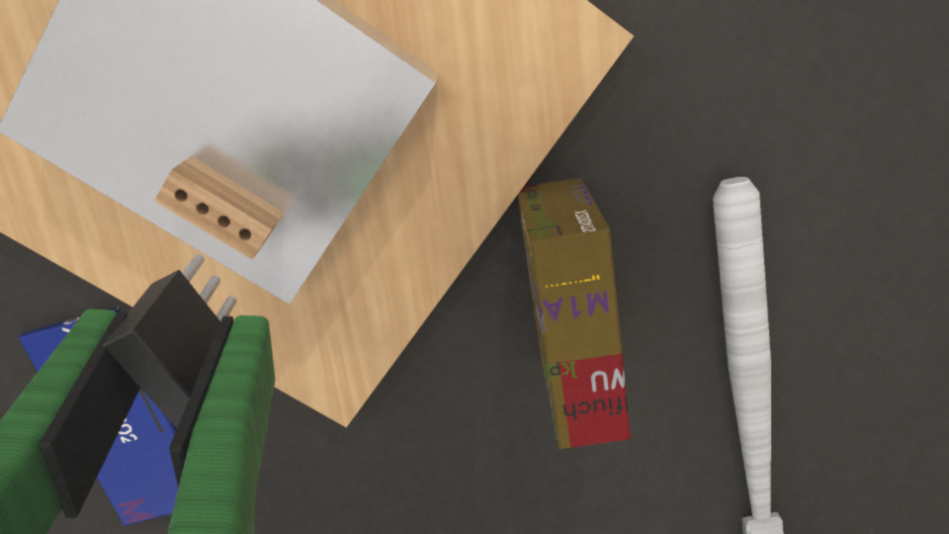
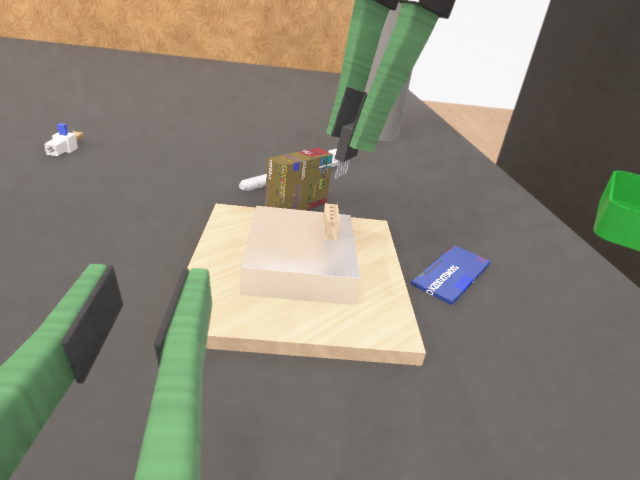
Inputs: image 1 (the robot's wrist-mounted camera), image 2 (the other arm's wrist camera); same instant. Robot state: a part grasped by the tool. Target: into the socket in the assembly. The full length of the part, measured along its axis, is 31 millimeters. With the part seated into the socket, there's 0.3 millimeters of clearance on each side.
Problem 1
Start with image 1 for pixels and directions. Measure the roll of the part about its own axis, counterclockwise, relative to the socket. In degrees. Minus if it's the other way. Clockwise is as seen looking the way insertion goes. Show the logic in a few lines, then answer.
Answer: Across its tip, its midline runs from (196, 255) to (249, 323)
Matched to the socket, that would run from (183, 267) to (263, 312)
So it's rolled about 27° clockwise
=> -27

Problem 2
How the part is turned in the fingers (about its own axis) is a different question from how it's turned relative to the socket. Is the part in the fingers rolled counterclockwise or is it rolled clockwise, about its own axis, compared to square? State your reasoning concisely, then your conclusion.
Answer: Across its tip, its midline runs from (196, 255) to (249, 323)
Square in the fingers, that would run from (219, 250) to (227, 327)
So it's rolled about 31° counterclockwise
=> counterclockwise

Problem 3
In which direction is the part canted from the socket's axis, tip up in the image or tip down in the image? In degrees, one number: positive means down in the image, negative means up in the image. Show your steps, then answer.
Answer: Tip at (223, 290)
30 mm back along its center line: (164, 384)
If it were straight, that would be at (168, 364)
The difference has a component of 20.4 px down in the image
At about 5.72 px/mm, that's 20.4 / 5.72 = 3.6 mm
Its rear end leans asin(3.6 / 30) = 7° that way, so its tip points up in the image
=> -7

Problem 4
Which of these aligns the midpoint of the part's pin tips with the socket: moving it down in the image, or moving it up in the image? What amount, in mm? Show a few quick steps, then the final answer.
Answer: Tip at (223, 290), socket at (212, 215)
Gap along the axis ≈ 20.3 mm
Pushed straight in, it lands at (250, 254)
Its miss has a component of 38.8 px down in the image
Scale that way ≈ 4.46 px/mm
Offset = 38.8 / 4.46 = 8.7 mm
=> up, 8.7 mm

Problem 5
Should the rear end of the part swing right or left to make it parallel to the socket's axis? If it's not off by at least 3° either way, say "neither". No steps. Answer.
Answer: neither

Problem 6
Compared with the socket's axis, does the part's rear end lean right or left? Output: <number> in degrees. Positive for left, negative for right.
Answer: 2
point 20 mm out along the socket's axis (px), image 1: (180, 247)
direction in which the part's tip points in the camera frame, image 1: [0.02, -0.47, 0.88]
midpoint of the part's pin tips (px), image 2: (340, 175)
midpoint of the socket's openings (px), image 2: (332, 212)
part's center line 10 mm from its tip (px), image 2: (345, 160)
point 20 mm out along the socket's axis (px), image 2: (336, 182)
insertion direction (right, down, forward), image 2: [-0.12, 0.86, 0.50]
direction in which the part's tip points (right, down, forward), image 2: [-0.23, 0.86, 0.46]
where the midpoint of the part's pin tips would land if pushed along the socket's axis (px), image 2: (336, 205)

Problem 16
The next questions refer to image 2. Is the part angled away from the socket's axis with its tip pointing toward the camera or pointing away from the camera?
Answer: toward

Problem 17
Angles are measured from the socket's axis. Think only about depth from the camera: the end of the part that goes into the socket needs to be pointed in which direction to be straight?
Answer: Away from the camera

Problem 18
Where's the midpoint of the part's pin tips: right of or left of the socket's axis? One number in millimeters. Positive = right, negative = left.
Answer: 2.0

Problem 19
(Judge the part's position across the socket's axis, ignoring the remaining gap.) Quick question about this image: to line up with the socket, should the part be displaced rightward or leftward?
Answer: It should be displaced leftward.
